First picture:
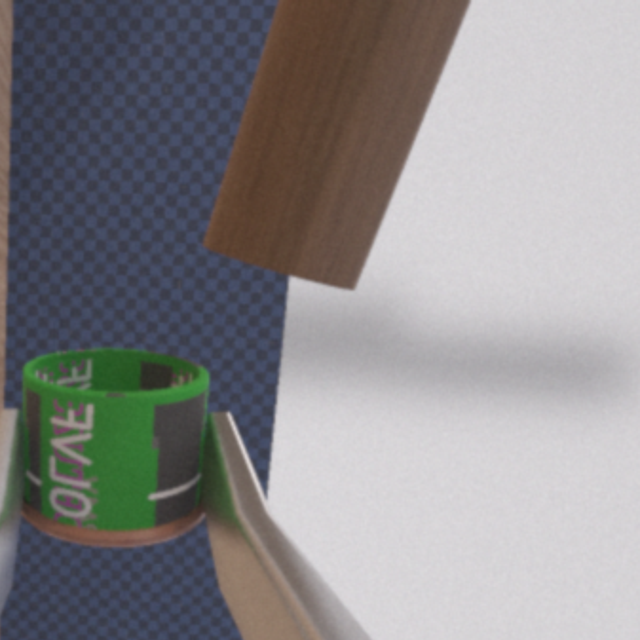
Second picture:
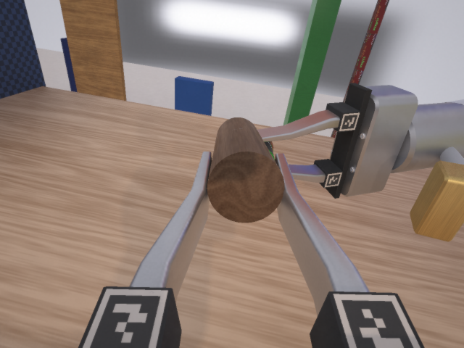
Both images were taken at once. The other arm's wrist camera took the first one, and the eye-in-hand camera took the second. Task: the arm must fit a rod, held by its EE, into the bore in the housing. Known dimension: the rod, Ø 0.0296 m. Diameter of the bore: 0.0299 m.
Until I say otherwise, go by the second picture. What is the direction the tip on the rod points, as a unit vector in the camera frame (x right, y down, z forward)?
[-0.01, -0.33, 0.94]

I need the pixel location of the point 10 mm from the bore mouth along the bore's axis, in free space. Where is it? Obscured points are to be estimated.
x=255, y=170

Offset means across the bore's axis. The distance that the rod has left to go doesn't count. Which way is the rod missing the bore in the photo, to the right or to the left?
It's missing it to the left.

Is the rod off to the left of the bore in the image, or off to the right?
It's off to the left.

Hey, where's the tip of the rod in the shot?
x=237, y=138

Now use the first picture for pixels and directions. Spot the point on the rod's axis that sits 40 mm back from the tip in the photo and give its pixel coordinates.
x=361, y=31

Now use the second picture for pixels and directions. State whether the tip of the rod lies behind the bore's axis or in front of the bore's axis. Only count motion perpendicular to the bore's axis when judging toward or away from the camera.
In front

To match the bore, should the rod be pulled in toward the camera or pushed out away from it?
Pushed out

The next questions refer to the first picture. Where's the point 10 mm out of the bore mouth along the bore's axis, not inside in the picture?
x=116, y=312

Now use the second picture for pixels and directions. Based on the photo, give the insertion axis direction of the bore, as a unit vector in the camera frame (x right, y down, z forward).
[0.02, -0.54, 0.84]

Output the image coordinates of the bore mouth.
x=254, y=164

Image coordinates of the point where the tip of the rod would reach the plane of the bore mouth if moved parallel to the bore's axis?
x=237, y=128

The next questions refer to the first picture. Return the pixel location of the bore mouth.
x=115, y=368

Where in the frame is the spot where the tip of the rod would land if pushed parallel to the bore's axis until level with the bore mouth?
x=268, y=351

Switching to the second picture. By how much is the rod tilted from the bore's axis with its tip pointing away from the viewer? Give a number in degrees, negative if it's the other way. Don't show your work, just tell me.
+13

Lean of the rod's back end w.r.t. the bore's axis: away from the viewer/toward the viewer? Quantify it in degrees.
Toward, 13°

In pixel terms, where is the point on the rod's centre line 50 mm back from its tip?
x=240, y=159

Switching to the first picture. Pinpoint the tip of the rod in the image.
x=277, y=266
